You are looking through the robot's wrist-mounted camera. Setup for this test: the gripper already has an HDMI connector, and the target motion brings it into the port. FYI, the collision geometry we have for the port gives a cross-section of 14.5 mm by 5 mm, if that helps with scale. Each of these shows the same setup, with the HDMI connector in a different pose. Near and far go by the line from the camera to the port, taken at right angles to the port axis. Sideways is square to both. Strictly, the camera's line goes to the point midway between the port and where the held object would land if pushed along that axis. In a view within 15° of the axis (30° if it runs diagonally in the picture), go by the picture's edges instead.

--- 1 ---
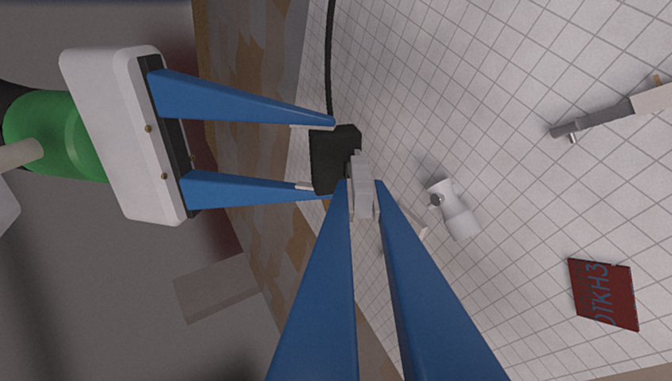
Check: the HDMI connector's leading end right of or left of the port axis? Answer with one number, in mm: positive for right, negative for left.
9.1
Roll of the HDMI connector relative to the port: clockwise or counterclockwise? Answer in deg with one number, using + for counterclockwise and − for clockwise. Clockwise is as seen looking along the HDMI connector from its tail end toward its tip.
-1
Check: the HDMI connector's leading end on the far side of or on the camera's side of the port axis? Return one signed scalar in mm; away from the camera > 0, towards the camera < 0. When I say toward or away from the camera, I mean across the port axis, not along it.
-5.2
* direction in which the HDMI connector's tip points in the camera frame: [0.01, -0.58, 0.81]

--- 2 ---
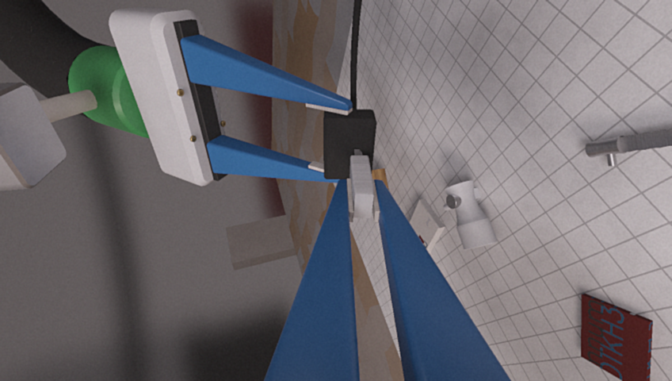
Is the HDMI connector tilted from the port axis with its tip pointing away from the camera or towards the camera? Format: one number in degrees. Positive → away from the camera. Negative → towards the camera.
0
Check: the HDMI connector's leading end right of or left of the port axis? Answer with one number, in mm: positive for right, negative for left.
0.0
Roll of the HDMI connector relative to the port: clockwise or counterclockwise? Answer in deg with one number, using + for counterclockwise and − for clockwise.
0
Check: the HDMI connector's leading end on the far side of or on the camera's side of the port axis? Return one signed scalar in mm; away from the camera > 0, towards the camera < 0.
0.0
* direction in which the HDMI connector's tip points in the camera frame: [0.01, -0.58, 0.81]

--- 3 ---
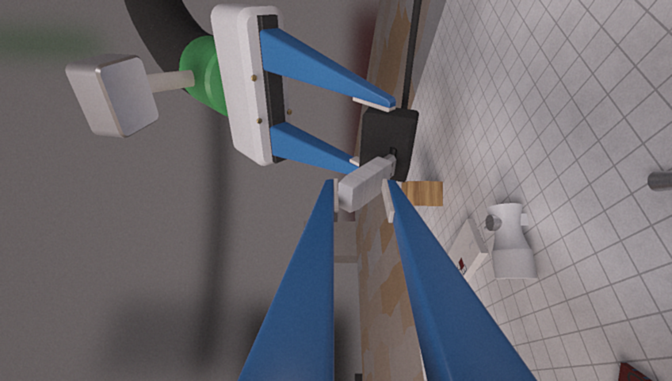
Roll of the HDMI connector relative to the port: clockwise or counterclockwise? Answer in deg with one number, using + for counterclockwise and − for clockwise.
0
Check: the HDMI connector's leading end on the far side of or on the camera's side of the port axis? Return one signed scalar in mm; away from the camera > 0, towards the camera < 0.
3.4
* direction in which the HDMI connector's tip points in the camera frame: [0.65, -0.40, 0.65]

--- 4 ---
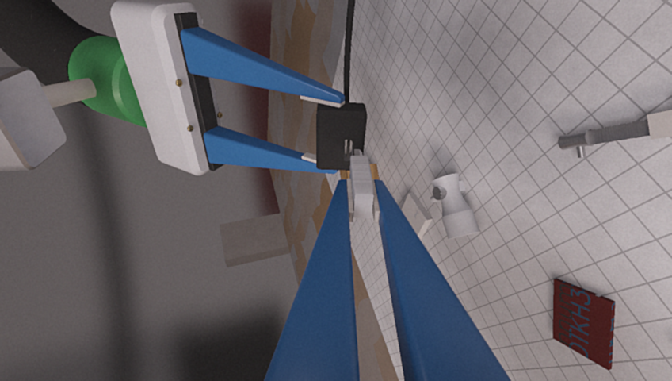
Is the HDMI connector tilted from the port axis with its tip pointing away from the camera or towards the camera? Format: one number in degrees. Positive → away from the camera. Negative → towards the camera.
0
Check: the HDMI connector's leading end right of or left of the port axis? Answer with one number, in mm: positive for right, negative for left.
4.7
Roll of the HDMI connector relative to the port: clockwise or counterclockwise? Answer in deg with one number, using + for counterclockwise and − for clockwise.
2
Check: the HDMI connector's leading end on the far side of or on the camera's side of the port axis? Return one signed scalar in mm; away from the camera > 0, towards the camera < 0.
0.9
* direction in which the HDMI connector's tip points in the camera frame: [0.01, -0.58, 0.81]

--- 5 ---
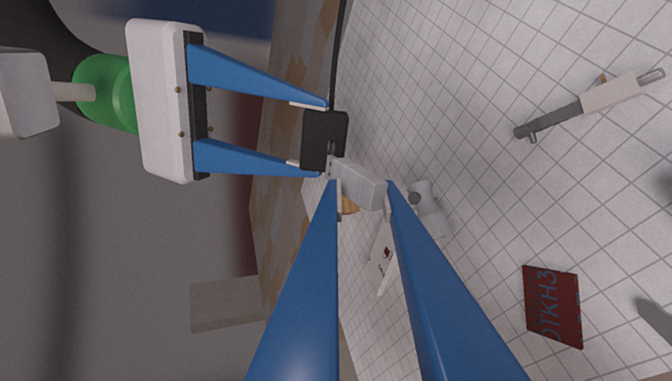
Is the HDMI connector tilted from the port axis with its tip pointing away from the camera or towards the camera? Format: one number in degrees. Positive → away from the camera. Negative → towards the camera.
-7
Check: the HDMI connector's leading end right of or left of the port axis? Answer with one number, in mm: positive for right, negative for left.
-1.4
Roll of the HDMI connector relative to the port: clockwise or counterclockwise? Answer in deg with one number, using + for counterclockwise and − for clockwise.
0
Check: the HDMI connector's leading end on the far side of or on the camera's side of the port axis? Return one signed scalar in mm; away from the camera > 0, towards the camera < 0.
0.6
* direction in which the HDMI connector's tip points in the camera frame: [-0.55, -0.40, 0.73]

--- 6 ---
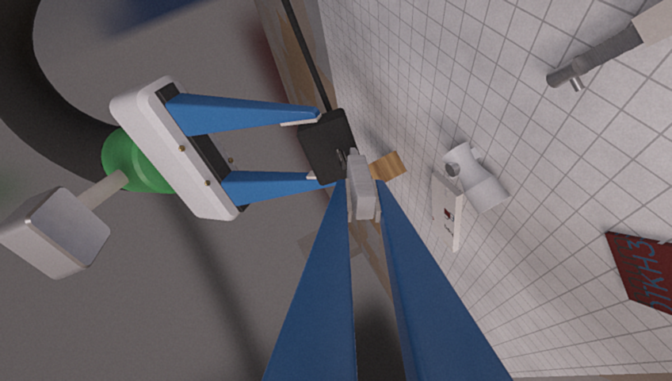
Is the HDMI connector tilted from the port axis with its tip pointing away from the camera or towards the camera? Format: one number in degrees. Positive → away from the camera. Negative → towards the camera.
-3
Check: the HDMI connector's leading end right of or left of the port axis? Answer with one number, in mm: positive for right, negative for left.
6.5
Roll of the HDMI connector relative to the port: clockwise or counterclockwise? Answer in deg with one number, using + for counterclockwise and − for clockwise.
-20
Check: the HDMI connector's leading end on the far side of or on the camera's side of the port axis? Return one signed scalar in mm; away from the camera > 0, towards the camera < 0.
-1.7
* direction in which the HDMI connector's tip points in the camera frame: [-0.08, -0.63, 0.77]

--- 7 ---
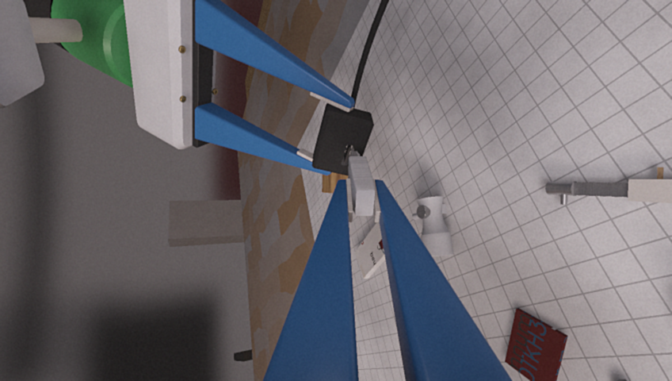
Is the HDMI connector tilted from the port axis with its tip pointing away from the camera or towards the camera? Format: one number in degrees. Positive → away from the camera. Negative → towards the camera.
4
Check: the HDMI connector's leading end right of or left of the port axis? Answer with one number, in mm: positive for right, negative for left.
4.0
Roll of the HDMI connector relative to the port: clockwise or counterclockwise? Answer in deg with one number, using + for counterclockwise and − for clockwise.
14
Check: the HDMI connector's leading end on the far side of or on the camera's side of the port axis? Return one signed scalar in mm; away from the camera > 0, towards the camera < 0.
-1.2
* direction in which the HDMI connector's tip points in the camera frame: [-0.04, -0.52, 0.85]

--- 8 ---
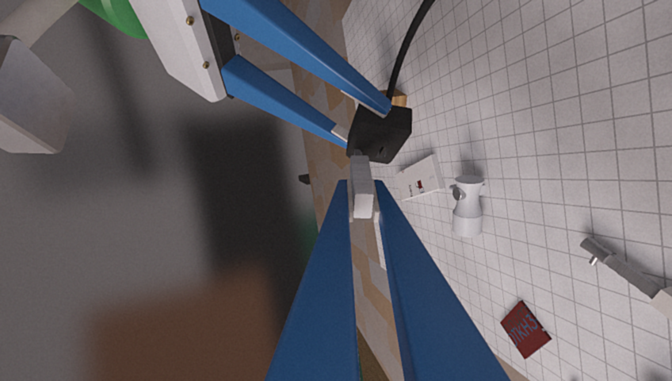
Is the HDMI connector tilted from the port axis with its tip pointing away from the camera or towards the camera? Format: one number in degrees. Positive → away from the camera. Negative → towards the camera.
33
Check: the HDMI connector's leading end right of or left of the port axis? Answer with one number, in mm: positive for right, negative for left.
-14.1
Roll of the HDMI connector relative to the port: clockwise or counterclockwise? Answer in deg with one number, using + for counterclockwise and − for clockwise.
9
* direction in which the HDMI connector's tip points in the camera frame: [0.01, -0.58, 0.81]
